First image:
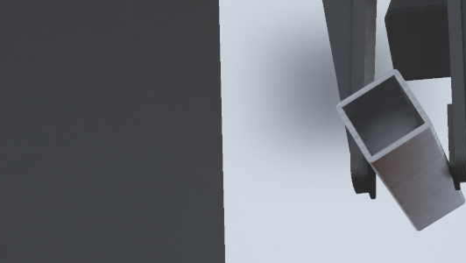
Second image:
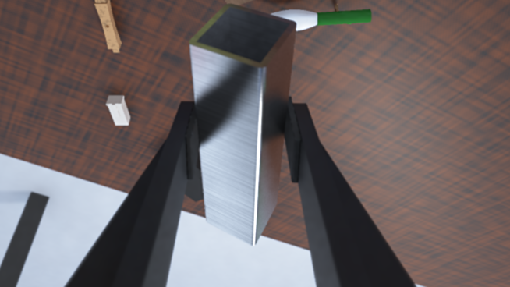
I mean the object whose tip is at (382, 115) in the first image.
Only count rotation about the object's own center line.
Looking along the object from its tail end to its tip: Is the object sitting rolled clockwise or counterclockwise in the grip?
clockwise
